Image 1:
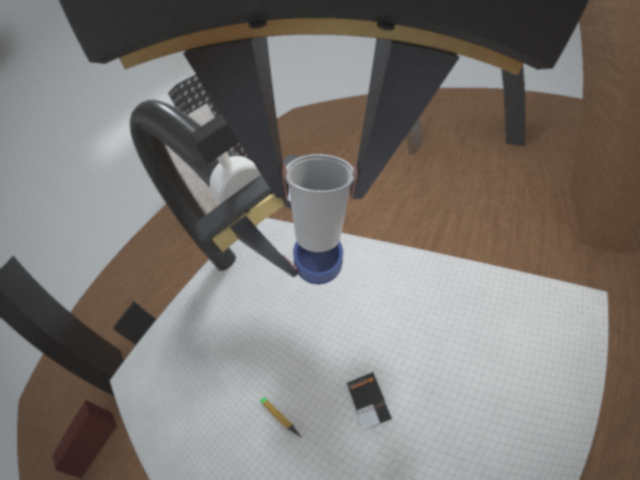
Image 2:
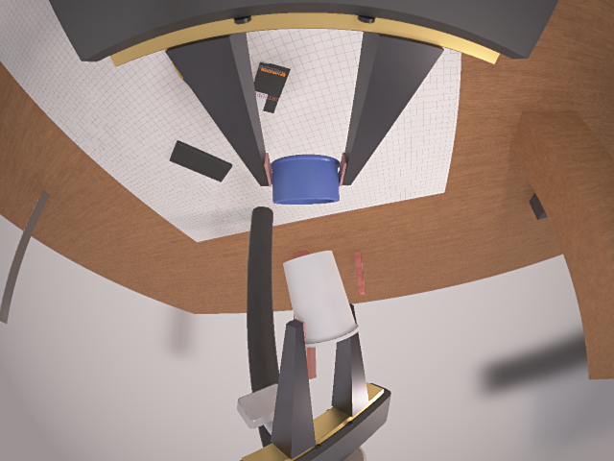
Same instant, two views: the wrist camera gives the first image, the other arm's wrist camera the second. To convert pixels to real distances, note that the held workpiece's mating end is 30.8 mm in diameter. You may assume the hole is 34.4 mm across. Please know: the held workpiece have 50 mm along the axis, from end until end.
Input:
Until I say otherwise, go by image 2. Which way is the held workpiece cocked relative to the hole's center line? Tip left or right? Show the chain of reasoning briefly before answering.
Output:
Tip at [307, 257]
50 mm back along its center line: [328, 336]
If it were straight, that would be at [309, 332]
The difference has a component of 18.2 px right
At about 1.59 px/mm, that's 18.2 / 1.59 = 11.4 mm
Its back end leans asin(11.4 / 50) = 13° that way, so its tip points left
Final answer: Left
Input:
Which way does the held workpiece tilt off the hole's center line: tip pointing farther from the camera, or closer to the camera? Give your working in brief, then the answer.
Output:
If it were straight, the held workpiece would be seen about 98° from end-on
It's seen about 84° from end-on
Its back end leans 98 - 84 = 14° closer to the camera, so its tip points farther from the camera
Final answer: Farther
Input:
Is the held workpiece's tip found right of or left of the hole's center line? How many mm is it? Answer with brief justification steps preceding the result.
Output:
Tip at [307, 257], hole at [306, 202]
Gap along the axis ≈ 34.0 mm
Pushed straight in, it lands at [305, 201]
Its miss has a component of 0.3 px left
Scale that way ≈ 1.65 px/mm
Offset = 0.3 / 1.65 = 0.2 mm
Final answer: Left, 0.2 mm
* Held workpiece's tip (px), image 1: [317, 234]
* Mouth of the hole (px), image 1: [318, 251]
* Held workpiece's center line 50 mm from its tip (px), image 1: [319, 171]
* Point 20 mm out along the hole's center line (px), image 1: [318, 242]
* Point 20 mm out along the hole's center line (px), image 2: [307, 234]
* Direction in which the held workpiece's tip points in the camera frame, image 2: [-0.26, -0.94, 0.21]
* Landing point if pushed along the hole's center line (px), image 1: [317, 251]
